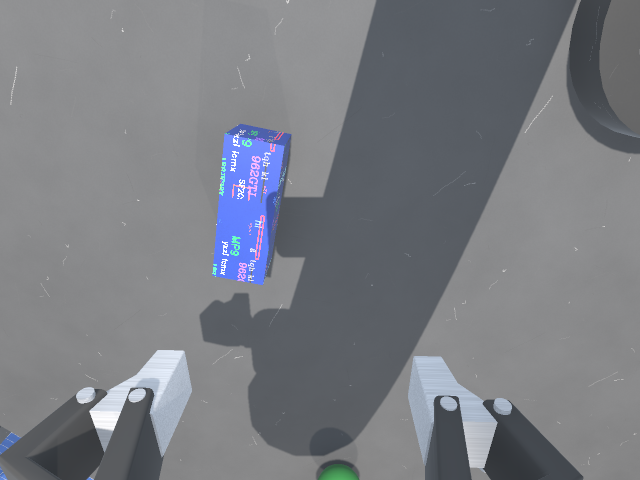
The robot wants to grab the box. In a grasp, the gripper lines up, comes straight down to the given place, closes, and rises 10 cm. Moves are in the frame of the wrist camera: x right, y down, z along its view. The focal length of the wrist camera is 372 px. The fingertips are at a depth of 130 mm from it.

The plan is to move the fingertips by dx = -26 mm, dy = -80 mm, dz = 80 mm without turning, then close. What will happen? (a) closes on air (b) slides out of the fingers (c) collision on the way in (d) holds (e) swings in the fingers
d
